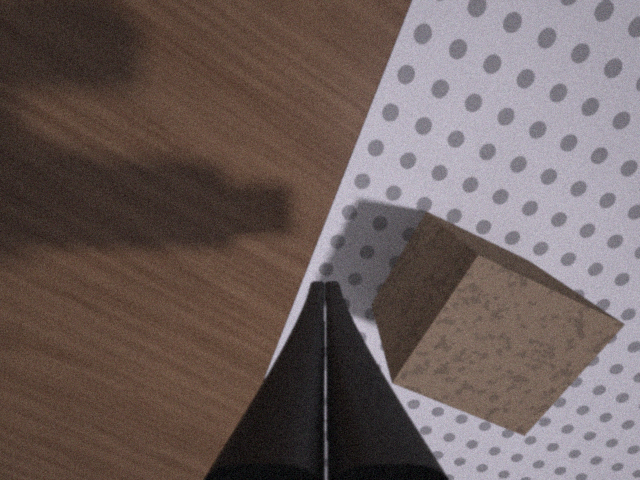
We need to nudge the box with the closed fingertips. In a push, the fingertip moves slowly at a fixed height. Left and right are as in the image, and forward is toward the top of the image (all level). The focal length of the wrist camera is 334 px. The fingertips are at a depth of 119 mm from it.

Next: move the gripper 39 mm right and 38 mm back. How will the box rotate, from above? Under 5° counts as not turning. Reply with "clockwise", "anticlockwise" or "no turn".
anticlockwise

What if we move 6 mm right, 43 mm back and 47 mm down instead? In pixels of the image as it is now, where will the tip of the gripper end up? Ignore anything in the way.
(336, 318)

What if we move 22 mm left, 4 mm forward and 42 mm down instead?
(278, 236)

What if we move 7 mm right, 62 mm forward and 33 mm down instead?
(342, 103)

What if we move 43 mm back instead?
(324, 381)
